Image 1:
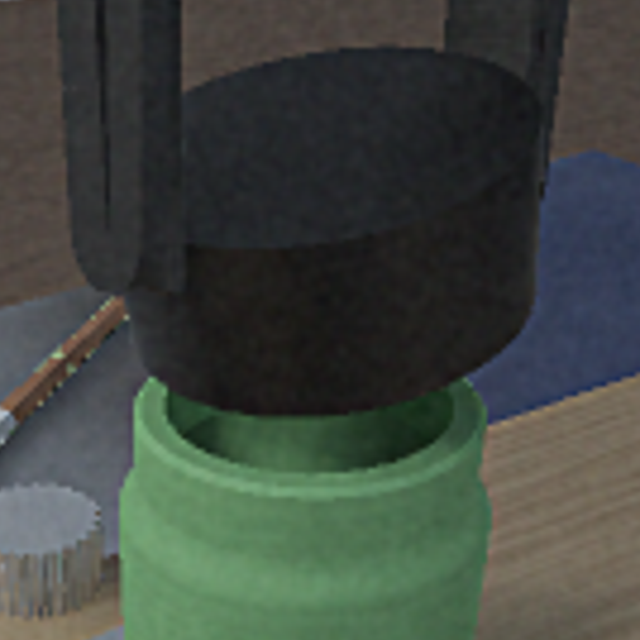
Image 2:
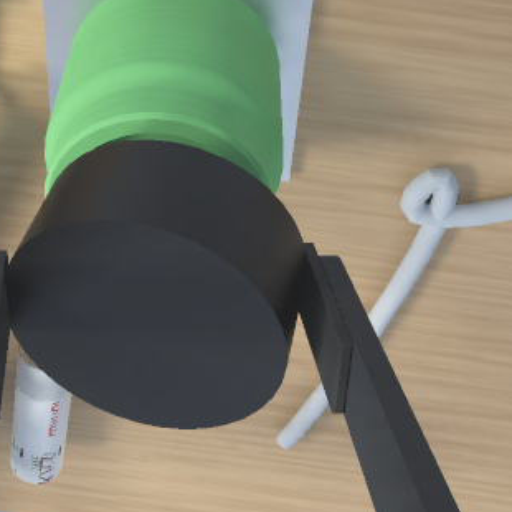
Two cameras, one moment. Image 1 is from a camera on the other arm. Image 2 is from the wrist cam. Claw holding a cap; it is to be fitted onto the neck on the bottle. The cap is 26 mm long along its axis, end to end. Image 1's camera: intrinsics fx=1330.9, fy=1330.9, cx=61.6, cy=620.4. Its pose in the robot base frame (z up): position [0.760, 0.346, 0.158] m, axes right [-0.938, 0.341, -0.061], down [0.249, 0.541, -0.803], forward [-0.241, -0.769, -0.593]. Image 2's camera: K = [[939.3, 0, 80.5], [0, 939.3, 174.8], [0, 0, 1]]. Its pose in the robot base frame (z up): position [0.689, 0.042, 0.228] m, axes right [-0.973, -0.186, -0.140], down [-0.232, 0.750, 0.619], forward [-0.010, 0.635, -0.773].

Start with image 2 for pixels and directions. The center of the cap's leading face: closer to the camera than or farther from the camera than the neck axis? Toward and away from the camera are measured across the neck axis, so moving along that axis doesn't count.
Closer
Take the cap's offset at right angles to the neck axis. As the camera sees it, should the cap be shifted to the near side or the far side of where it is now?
the far side
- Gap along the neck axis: 14.4 mm
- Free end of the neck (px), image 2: [156, 209]
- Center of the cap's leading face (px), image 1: [327, 302]
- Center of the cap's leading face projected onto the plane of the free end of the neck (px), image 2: [174, 205]
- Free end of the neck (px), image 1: [306, 401]
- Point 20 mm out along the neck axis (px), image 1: [313, 276]
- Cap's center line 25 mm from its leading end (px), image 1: [313, 141]
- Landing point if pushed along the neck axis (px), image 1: [321, 390]
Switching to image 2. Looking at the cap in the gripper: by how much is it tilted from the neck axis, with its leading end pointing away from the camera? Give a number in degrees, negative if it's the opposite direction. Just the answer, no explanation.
-1.4
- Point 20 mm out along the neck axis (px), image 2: [149, 269]
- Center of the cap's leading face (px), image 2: [170, 248]
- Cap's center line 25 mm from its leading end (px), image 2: [139, 331]
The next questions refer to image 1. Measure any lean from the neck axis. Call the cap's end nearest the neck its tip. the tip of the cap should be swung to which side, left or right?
left
